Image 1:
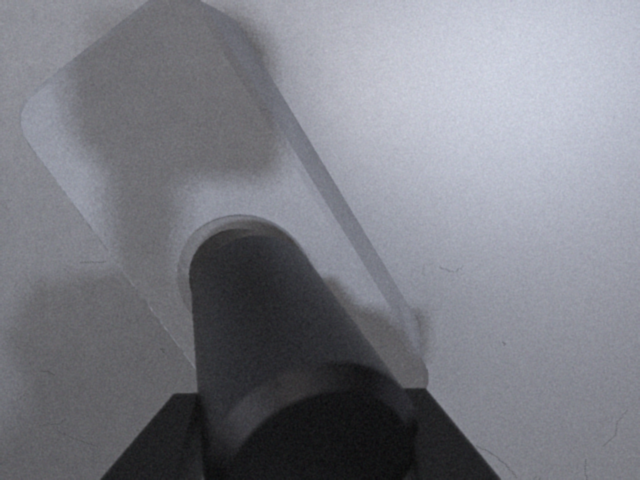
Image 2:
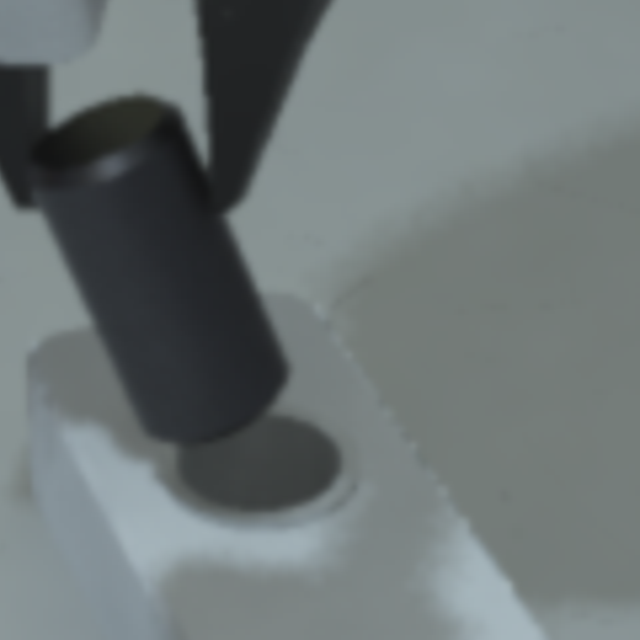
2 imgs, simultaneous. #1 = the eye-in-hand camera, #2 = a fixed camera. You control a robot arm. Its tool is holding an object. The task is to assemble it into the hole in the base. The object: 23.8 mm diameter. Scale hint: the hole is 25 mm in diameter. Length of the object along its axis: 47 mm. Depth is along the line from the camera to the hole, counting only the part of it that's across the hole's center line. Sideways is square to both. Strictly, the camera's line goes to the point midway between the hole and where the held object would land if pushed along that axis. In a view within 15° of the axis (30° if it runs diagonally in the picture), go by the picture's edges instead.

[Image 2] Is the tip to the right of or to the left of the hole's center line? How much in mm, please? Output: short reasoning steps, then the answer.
Tip at (219, 405), hole at (259, 461)
Gap along the axis ≈ 11.9 mm
Pushed straight in, it lands at (219, 470)
Its miss has a component of 40.1 px left
Scale that way ≈ 6.72 px/mm
Offset = 40.1 / 6.72 = 6.0 mm
Answer: Left, 6.0 mm

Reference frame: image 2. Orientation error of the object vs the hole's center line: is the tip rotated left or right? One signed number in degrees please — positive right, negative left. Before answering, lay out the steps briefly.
Tip at (219, 405)
30 mm back along its center line: (142, 233)
If it were straight, that would be at (218, 230)
The difference has a component of 76.5 px left
At about 7.11 px/mm, that's 76.5 / 7.11 = 10.8 mm
Its tail end leans asin(10.8 / 30) = 21° that way, so its tip points right
Answer: 21

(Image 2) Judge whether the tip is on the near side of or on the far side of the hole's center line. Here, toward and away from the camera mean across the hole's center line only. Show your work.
Image 2: tip at (219, 405), hole at (259, 461)
Image 1: tip at (254, 290), hole at (243, 282)
Let g be the gap along the axis, d the offset away from image 2's camera, and s the offset to the right in image 2
s ≈ -6.0 mm
In image 2 it looks 8.1 mm out along the axis: 0.8 g + 0.59 d = 8.1
In image 1 it looks 2.6 mm across the axis (right is positive): 0.7 d - 0.72 s = 2.6
Solving: g = 11.9 mm, d = -2.5 mm
Answer: Near side

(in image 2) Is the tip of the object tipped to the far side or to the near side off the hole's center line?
Near side
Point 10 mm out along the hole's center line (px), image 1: (231, 302)
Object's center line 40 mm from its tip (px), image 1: (306, 429)
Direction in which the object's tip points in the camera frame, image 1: [-0.28, -0.30, 0.91]
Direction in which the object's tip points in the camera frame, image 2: [0.34, 0.79, 0.50]
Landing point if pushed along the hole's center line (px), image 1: (267, 268)
